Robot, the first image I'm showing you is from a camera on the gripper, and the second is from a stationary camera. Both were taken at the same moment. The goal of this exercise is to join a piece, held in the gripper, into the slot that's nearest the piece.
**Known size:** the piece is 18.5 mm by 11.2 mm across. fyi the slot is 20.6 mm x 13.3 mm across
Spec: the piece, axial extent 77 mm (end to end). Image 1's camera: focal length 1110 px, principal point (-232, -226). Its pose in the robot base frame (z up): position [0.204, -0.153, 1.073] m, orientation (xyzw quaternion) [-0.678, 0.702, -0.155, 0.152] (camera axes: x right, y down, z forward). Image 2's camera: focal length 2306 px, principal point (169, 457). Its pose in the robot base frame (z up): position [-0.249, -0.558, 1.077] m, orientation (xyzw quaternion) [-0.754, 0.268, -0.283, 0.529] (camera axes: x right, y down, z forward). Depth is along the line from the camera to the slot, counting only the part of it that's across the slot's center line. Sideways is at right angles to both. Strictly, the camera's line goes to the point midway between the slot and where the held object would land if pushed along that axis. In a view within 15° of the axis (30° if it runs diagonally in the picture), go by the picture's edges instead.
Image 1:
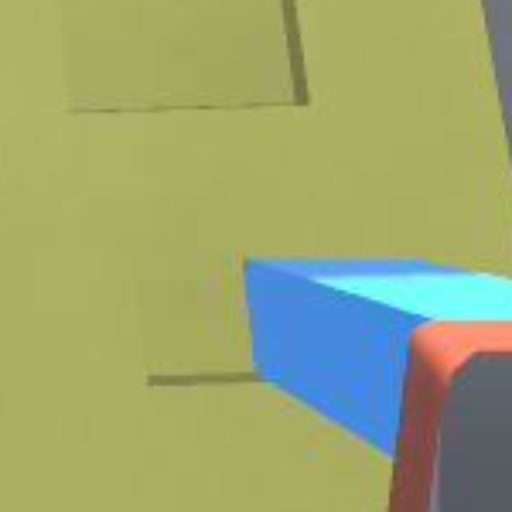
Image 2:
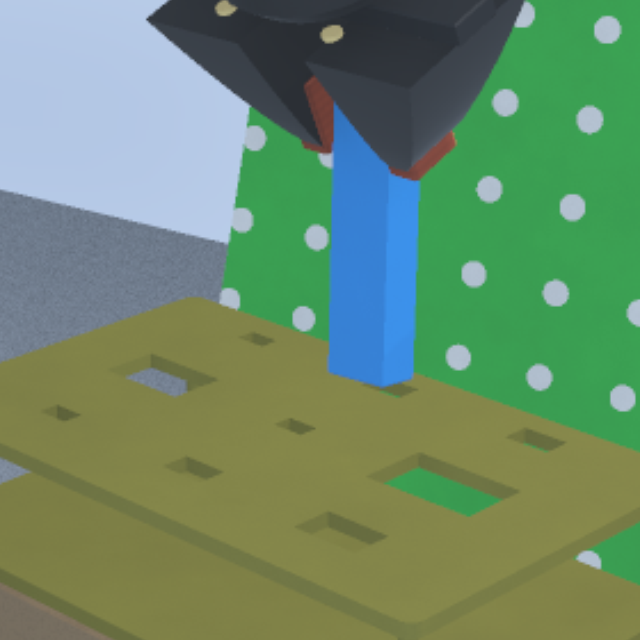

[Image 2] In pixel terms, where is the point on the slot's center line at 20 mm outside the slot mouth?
(343, 460)

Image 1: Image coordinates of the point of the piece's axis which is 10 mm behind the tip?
(376, 330)

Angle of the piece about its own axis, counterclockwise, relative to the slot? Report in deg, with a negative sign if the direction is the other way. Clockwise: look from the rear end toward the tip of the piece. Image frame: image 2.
-2

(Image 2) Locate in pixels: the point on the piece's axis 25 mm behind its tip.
(372, 279)

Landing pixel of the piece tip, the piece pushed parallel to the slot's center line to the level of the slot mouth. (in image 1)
(196, 248)

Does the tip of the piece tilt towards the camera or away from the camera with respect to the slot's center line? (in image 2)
Towards

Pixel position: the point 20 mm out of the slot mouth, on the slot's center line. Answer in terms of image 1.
(281, 372)

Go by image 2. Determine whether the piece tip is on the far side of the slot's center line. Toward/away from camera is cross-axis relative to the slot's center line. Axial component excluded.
Yes

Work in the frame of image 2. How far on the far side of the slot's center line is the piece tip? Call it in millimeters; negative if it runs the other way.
9

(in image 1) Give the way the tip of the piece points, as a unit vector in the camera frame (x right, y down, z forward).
[0.08, 0.31, 0.95]

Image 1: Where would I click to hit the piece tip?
(336, 315)

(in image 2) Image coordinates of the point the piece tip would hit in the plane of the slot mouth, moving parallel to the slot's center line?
(364, 516)

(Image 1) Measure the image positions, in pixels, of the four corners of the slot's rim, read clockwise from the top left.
(136, 282), (283, 276), (297, 380), (147, 386)

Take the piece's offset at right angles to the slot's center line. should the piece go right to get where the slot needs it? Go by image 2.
no

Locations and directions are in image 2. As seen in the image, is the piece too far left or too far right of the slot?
Too far right

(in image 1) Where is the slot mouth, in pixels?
(216, 330)

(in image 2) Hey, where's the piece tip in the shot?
(370, 376)

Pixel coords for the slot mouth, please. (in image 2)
(341, 531)

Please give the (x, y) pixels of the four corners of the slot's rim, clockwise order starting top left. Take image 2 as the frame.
(293, 526), (328, 511), (388, 536), (354, 552)

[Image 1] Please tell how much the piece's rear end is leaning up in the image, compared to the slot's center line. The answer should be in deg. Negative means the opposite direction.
2
